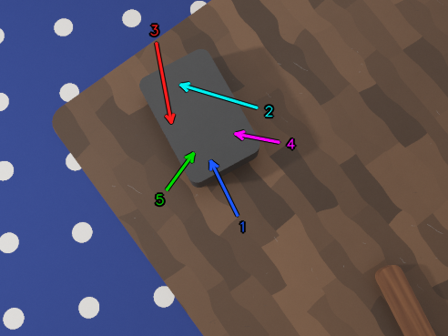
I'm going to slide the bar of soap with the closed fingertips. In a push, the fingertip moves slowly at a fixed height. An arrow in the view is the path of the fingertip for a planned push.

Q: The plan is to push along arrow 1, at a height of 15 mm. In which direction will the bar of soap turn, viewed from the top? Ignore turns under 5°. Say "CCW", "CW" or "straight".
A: straight
